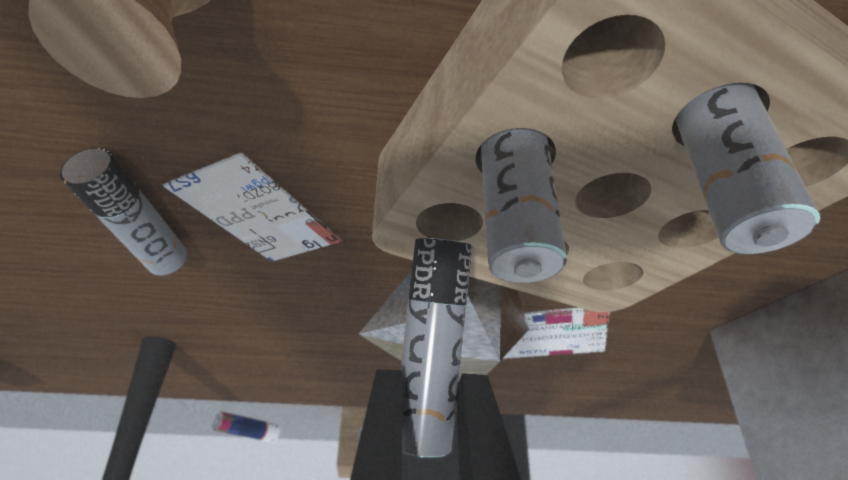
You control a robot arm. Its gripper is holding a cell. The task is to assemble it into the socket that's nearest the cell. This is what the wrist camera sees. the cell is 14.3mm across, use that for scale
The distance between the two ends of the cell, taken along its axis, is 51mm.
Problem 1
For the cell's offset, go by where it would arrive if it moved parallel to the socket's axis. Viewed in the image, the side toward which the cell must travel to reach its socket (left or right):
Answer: Right

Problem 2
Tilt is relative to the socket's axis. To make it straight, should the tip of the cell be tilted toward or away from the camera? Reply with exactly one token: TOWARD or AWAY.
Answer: AWAY

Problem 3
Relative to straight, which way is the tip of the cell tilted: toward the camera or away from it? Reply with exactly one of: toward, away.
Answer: toward

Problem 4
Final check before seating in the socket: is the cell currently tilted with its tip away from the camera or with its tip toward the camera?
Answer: It is tilted with its tip 28.4° toward the camera.

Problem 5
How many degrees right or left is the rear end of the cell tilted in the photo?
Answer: 6.8° left.
